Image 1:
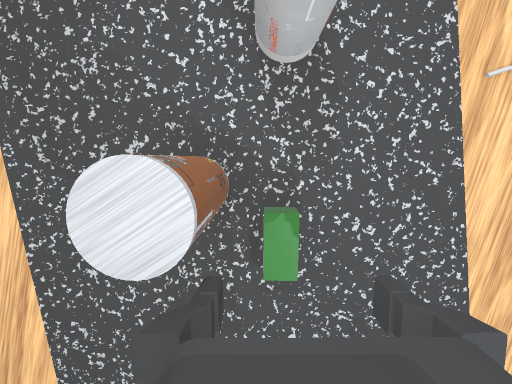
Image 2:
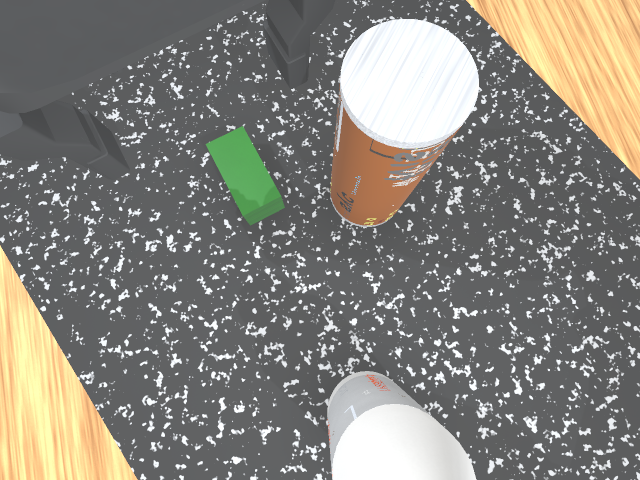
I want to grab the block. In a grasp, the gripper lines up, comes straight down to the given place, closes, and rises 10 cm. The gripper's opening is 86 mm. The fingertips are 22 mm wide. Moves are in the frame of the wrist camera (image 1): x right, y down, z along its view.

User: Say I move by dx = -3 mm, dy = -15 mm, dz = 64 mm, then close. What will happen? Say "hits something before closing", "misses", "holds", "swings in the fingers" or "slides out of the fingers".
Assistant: misses
